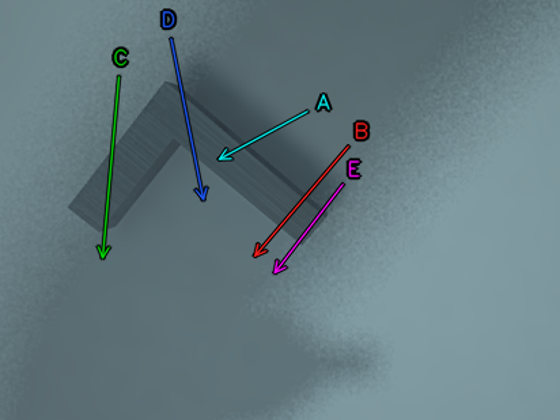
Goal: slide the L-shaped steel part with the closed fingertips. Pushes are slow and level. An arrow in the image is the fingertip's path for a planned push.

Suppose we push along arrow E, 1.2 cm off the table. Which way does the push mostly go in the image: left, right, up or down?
down

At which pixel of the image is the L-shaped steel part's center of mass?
(197, 168)

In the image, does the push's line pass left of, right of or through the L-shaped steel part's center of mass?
Right of it

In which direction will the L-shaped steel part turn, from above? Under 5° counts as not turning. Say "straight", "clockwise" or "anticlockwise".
clockwise
